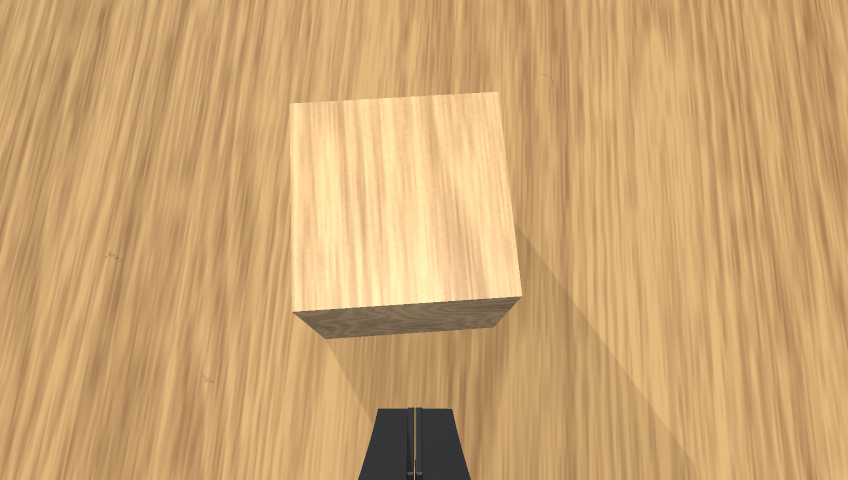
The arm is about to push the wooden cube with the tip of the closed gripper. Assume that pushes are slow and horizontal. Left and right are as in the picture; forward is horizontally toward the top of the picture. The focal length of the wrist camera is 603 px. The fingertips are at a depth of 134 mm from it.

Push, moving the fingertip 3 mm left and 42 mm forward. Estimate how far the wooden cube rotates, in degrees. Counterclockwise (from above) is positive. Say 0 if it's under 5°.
0
